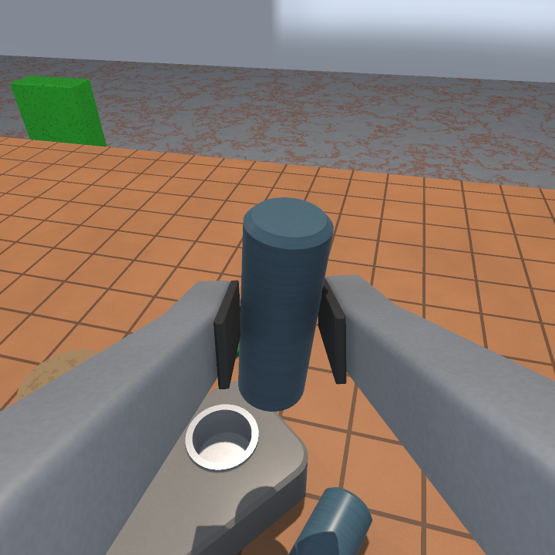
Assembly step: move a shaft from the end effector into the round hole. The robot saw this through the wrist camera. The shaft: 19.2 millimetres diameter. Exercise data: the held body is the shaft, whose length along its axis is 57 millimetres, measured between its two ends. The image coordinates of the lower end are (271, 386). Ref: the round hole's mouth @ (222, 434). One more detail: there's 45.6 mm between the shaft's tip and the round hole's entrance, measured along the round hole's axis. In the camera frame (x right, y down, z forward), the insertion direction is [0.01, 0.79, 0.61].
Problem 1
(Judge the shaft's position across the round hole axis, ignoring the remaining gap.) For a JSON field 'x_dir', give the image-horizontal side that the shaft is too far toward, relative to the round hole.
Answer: right

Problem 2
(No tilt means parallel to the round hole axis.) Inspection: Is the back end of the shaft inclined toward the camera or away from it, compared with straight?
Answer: The back end is inclined 1.9° toward the camera.

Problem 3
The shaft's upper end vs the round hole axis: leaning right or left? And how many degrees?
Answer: Right, 4.8°

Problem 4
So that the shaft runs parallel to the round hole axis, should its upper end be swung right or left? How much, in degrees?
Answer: Left, 4.8°

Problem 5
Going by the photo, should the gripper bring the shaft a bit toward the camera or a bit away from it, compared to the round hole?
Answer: A bit away from the camera, 16.2 mm.

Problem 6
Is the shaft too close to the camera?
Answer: Yes.

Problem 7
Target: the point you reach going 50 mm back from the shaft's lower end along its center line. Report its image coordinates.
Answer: (286, 245)

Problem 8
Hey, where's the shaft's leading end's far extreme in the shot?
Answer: (267, 365)

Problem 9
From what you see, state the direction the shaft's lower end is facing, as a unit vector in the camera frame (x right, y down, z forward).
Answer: [-0.08, 0.77, 0.63]

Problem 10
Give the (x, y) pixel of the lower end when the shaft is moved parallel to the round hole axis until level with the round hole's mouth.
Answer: (273, 468)

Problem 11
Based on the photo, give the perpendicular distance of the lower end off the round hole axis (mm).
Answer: 23.8 mm
